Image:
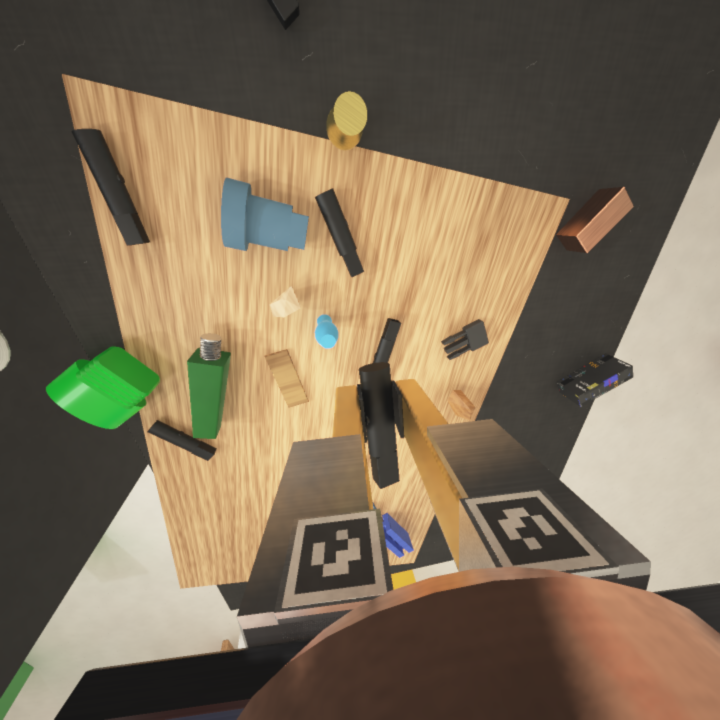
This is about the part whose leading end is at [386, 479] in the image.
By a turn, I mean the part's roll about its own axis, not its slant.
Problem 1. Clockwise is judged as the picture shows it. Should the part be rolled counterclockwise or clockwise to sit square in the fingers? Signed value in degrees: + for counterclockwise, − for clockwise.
-20
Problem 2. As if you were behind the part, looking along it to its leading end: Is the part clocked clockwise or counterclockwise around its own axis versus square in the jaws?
Counterclockwise
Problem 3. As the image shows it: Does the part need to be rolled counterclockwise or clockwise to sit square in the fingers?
Clockwise
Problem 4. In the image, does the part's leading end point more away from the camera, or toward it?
Away
